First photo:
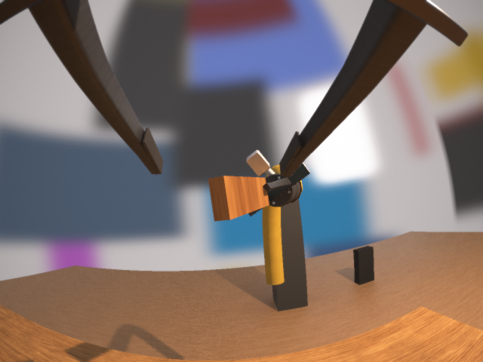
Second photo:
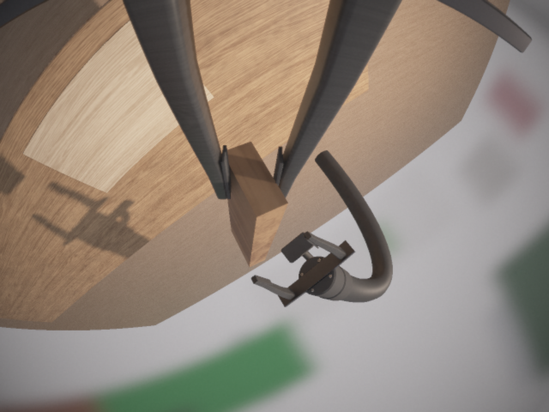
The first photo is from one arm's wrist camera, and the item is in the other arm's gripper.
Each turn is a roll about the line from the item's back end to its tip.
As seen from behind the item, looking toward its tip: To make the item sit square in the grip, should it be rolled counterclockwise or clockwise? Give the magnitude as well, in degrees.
Clockwise, 27°
